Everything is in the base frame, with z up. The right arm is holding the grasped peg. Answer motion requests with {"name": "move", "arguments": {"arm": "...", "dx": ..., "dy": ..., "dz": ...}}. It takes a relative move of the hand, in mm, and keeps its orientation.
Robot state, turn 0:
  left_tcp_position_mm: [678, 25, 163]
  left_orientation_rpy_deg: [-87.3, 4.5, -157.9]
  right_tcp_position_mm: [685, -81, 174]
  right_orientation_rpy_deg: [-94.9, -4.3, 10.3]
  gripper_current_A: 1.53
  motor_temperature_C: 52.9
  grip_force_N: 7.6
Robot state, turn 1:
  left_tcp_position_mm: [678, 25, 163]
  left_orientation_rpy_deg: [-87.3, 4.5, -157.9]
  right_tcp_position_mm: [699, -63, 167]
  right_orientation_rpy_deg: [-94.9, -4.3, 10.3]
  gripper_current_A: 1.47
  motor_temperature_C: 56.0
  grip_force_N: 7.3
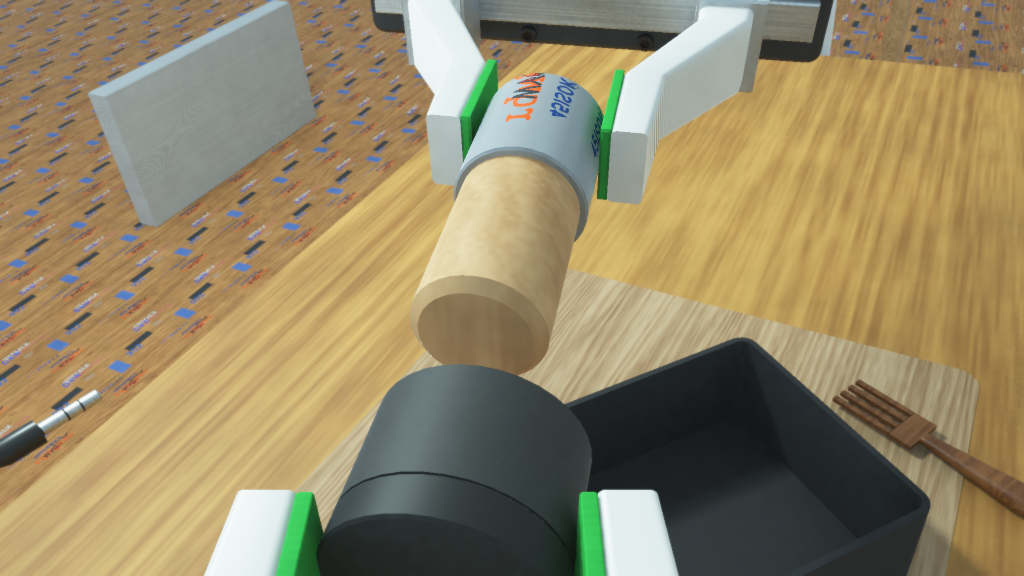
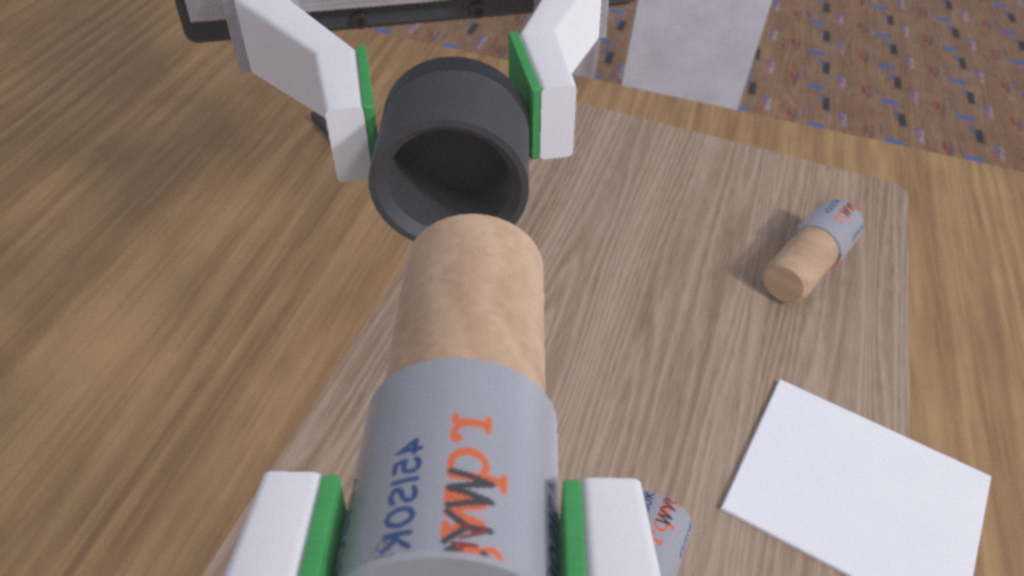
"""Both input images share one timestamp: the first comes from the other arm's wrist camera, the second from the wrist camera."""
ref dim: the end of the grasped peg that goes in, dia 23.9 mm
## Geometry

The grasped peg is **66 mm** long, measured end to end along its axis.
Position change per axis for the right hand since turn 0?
[14, 18, -7]
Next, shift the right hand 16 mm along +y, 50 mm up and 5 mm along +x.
{"name": "move", "arguments": {"arm": "right", "dx": 5, "dy": 16, "dz": 50}}
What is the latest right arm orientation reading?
[-94.9, -4.3, 10.3]
